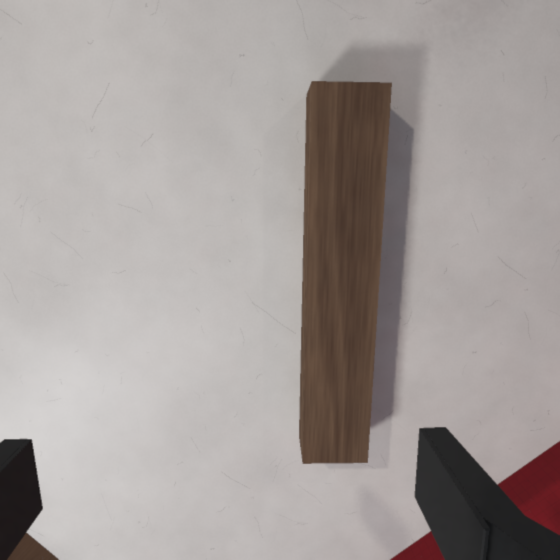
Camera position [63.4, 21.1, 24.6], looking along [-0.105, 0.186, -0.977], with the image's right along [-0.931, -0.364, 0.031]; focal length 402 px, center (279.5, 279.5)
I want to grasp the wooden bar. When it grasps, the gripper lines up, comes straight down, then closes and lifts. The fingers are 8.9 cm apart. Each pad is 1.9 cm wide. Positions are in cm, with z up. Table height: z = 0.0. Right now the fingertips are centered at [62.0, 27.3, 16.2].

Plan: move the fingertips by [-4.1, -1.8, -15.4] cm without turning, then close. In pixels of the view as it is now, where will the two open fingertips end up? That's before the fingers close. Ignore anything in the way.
[253, 298] and [397, 295]

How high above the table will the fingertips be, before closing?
0.9 cm

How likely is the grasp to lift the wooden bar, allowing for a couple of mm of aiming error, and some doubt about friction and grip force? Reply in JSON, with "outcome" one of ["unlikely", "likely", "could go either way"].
{"outcome": "likely"}

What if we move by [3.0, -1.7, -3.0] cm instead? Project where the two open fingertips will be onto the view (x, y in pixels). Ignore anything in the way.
[6, 325] and [313, 319]

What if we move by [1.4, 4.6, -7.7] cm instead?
[77, 430] and [280, 424]
